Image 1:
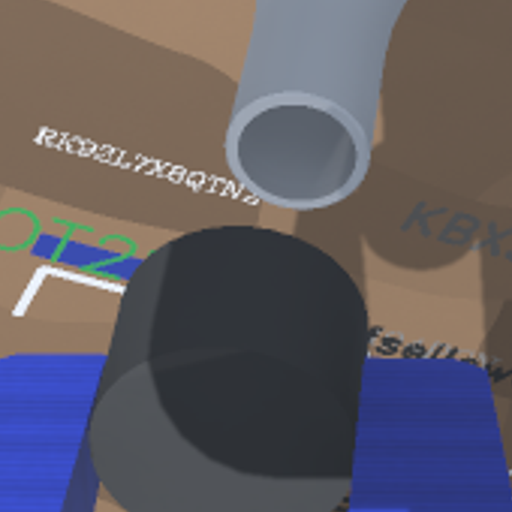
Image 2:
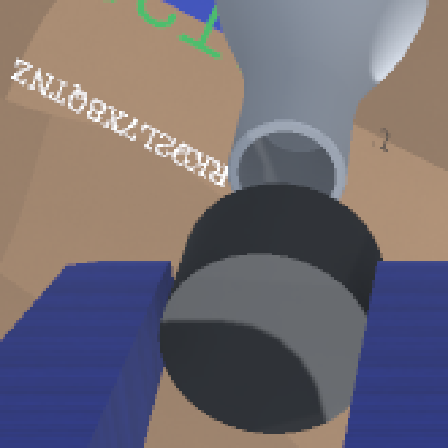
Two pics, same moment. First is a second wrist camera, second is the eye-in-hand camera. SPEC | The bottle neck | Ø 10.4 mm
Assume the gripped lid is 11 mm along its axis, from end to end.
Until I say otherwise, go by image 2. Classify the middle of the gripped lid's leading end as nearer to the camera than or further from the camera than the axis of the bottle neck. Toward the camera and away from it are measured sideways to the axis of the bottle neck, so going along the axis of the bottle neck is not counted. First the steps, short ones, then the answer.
Image 2: leading end at (284, 270), bottle neck at (286, 175)
Image 1: leading end at (244, 321), bottle neck at (297, 153)
Let g be the gap along the axis, d the offset away from image 2's camera, and s the offset to the right in image 2
s ≈ 1.1 mm
In image 2 it looks 7.4 mm out along the axis: 0.46 g + 0.89 d - 0.01 s = 7.4
In image 1 it looks 11.0 mm out along the axis: 0.61 g - 0.79 d - 0.02 s = 11.0
Solving: g = 17.3 mm, d = -0.6 mm
Answer: Nearer
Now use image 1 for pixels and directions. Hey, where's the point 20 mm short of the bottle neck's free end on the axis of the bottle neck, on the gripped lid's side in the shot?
(258, 348)
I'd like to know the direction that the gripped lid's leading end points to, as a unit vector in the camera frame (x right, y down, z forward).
[0.01, -0.48, 0.88]
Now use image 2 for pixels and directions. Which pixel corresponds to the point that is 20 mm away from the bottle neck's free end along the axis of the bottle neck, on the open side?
(265, 292)
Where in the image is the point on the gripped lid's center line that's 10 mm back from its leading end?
(268, 338)
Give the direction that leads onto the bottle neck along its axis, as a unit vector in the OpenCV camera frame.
[-0.03, -0.52, 0.85]
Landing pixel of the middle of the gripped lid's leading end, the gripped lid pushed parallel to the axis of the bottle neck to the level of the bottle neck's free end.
(301, 171)
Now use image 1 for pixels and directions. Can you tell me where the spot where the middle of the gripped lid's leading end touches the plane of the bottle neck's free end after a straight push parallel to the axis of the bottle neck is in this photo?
(279, 156)
